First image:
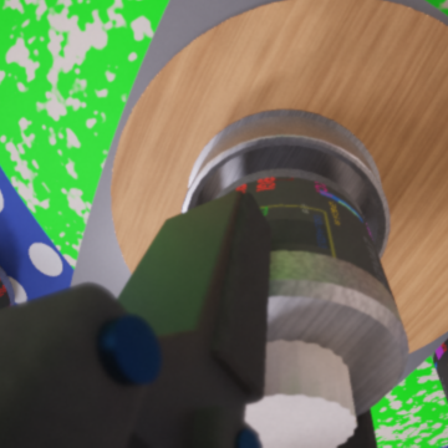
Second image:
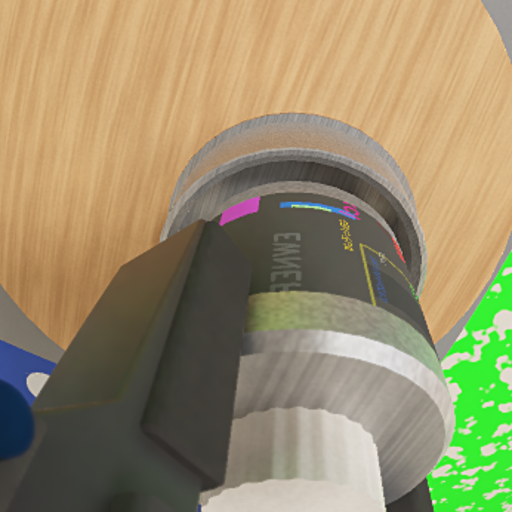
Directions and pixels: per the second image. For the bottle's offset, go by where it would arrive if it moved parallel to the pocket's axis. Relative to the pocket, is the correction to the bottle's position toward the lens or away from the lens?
Away from the lens
